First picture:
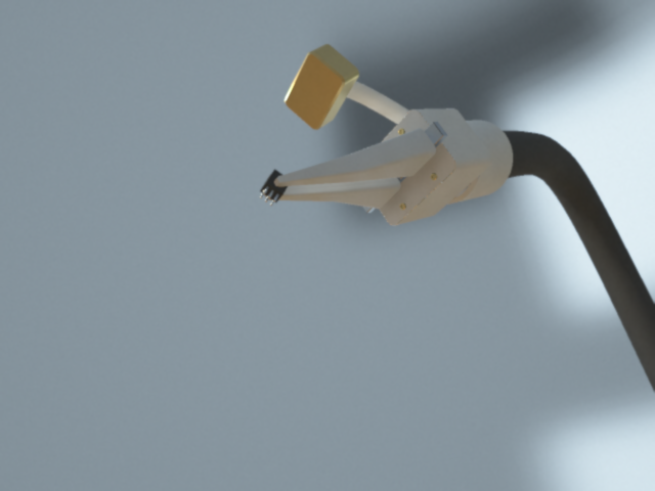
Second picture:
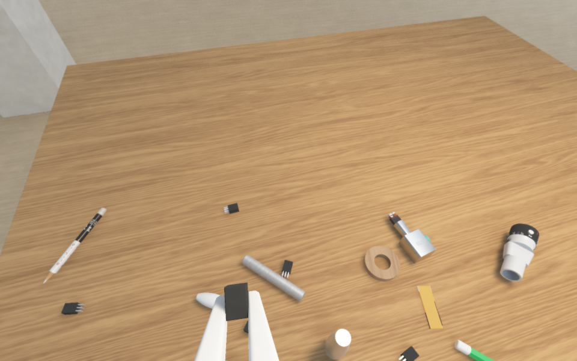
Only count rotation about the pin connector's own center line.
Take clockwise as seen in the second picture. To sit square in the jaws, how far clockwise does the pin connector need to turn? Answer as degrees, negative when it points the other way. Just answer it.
0
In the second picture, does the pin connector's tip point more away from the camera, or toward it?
away
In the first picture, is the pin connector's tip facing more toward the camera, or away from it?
toward
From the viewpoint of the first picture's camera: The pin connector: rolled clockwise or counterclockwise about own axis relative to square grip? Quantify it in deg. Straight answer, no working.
0°
